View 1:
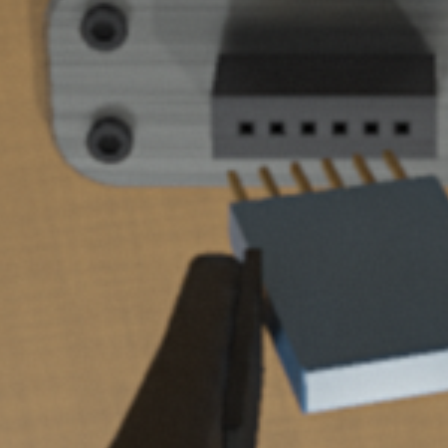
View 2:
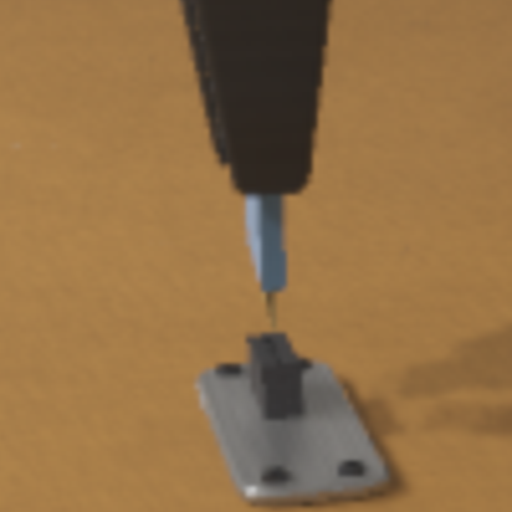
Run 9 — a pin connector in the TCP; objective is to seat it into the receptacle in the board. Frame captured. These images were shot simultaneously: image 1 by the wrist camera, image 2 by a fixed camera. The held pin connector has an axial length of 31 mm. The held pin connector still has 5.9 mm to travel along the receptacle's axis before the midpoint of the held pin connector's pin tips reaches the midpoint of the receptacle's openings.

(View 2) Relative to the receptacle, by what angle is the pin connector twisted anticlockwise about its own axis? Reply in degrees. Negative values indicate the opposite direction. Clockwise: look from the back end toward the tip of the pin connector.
0
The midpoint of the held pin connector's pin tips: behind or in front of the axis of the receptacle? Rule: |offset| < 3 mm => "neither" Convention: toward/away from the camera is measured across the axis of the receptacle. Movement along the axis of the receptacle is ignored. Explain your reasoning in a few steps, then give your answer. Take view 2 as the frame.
View 2: tip at [268, 307], receptacle at [273, 348]
View 1: tip at [309, 164], receptacle at [324, 128]
Let g be the gap along the axis, d the offset away from view 2's camera, and s the offset to the right in view 2
s ≈ -0.2 mm
In view 2 it looks 6.0 mm out along the axis: 0.97 g + 0.25 d = 6.0
In view 1 it looks -0.9 mm across the axis (right is positive): -1.0 d + 0.03 s = -0.9
Solving: g = 6.0 mm, d = 0.9 mm
So: neither
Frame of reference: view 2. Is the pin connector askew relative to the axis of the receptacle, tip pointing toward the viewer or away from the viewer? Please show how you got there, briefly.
If it were straight, the pin connector would be seen about 76° from end-on
It's seen about 60° from end-on
Its back end leans 76 - 60 = 16° toward the viewer, so its tip points away from the viewer
So: Away
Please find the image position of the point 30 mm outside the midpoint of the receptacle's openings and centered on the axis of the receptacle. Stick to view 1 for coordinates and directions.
[311, 326]
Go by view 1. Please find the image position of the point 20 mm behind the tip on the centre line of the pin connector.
[377, 292]
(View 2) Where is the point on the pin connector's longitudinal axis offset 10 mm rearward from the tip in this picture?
[266, 247]
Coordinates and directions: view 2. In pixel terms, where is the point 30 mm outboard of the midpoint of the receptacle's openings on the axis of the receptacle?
[259, 145]
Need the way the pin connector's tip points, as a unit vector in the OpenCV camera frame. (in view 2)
[-0.03, 0.81, 0.59]
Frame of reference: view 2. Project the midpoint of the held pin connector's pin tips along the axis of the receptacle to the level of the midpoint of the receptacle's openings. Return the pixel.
[271, 347]
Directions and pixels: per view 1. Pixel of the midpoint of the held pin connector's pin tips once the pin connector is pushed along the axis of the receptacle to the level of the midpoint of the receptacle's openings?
[312, 129]
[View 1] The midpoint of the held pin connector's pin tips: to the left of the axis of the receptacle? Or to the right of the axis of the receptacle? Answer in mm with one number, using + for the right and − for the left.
-0.9
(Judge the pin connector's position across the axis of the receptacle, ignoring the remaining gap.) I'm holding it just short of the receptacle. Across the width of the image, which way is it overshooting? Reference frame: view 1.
To the left.
